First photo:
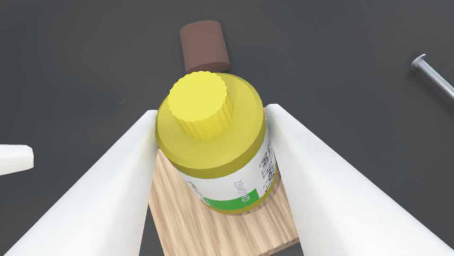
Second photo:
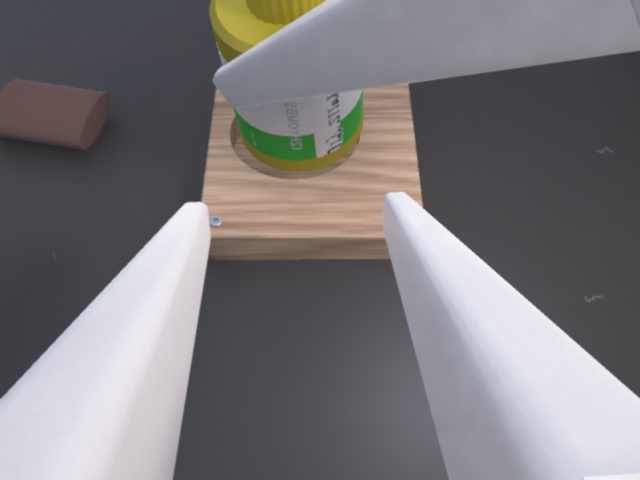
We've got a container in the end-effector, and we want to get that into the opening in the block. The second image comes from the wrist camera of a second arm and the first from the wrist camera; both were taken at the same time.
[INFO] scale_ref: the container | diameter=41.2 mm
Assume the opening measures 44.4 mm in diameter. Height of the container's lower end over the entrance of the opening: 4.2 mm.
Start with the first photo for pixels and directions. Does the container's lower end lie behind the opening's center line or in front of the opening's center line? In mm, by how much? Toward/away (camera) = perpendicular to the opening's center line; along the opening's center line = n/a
2.7 mm in front
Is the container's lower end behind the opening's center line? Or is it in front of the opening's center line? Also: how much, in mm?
2.7 mm in front
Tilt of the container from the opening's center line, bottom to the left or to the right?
Right
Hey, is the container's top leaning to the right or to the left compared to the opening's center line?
Left
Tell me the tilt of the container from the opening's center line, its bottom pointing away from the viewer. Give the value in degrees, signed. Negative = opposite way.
-1
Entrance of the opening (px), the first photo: x=236, y=171
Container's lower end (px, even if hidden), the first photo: x=234, y=173
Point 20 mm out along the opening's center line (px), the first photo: x=233, y=153
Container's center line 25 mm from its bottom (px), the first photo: x=223, y=150
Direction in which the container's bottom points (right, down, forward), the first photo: [0.21, 0.50, 0.84]
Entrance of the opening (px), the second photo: x=295, y=130
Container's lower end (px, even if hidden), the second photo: x=301, y=124
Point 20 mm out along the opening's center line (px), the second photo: x=293, y=85
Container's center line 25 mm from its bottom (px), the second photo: x=294, y=72
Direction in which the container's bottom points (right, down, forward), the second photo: [0.06, 0.49, 0.87]
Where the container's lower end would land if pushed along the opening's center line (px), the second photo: x=302, y=133
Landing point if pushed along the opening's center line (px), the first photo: x=235, y=177
